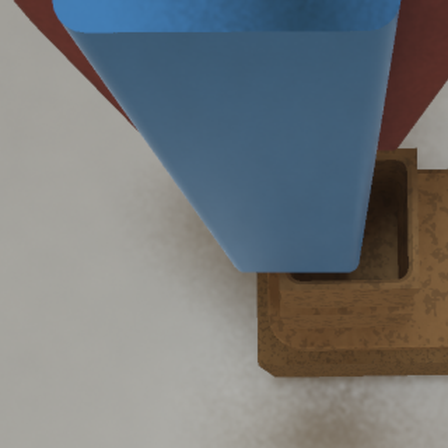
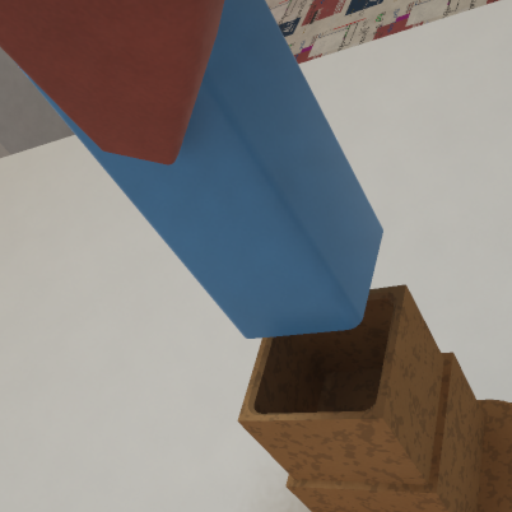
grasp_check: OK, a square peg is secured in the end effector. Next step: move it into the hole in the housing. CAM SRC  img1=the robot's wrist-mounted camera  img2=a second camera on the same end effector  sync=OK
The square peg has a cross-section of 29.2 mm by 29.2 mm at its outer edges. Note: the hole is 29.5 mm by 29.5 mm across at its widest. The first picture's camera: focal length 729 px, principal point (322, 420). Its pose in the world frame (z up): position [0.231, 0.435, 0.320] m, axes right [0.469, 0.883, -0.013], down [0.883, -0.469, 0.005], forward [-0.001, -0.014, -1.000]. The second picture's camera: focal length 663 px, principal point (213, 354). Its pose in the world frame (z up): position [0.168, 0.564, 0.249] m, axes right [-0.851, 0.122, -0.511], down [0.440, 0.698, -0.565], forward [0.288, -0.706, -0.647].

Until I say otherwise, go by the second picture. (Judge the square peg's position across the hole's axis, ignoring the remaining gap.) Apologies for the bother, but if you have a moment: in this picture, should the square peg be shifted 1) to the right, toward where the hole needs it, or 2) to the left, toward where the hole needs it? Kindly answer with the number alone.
2

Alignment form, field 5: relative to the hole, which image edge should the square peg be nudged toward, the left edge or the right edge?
Left edge

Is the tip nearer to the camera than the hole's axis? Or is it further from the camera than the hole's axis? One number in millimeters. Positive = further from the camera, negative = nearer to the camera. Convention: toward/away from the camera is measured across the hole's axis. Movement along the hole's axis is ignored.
9.8

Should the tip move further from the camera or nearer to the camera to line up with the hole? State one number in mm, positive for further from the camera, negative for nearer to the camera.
-9.8
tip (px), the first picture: (296, 209)
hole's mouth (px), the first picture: (348, 219)
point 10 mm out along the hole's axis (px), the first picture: (349, 207)
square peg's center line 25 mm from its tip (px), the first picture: (289, 174)
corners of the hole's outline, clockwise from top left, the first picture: (287, 160), (407, 158), (409, 278), (289, 280)
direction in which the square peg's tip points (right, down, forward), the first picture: [0.02, -0.02, 1.00]
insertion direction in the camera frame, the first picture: [0.01, -0.01, 1.00]
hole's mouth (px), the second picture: (321, 353)
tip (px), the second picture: (311, 282)
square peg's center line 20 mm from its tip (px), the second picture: (270, 219)
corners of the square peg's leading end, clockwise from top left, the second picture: (272, 244), (385, 223), (360, 328), (239, 339)
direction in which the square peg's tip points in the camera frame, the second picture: [0.52, 0.57, 0.64]
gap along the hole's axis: 10.5 mm
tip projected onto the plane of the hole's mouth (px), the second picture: (330, 310)
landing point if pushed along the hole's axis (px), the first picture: (298, 221)
